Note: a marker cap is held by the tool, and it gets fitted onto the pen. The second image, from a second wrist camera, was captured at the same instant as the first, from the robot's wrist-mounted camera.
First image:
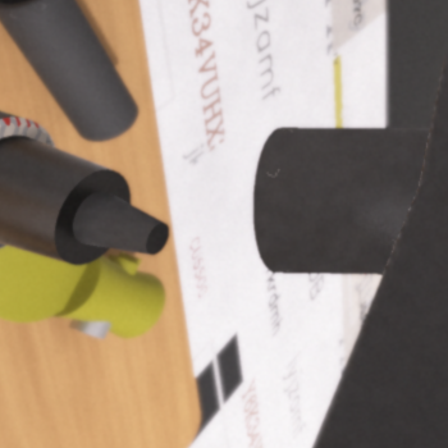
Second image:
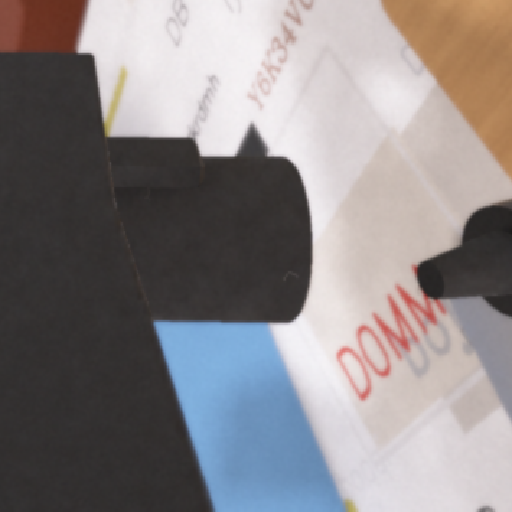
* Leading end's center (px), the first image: [277, 199]
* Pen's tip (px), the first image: [158, 238]
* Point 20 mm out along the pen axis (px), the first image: [316, 292]
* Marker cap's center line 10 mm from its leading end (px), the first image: [363, 200]
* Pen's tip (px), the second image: [429, 280]
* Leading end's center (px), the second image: [286, 238]
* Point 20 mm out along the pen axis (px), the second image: [243, 325]
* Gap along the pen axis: 9.7 mm
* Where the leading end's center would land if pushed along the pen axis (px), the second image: [369, 220]
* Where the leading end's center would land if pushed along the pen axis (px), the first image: [206, 177]
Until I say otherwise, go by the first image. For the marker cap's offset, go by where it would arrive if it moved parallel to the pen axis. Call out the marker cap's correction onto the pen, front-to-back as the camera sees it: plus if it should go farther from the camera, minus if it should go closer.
-4.2 mm
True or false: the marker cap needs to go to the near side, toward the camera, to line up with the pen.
True
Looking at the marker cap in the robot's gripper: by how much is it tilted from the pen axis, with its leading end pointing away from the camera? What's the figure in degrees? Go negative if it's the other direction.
-8
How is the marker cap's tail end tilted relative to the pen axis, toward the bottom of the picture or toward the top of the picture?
Up
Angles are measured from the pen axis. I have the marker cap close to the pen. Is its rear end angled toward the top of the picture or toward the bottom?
Top
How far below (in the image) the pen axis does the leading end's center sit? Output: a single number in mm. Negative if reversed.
-8.2
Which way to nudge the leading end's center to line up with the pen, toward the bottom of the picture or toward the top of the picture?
Down
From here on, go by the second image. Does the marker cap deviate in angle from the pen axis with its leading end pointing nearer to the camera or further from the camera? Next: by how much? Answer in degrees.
Nearer, 13°
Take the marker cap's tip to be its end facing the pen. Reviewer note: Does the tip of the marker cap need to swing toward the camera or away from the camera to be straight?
The tip needs to swing 13° away from the camera.
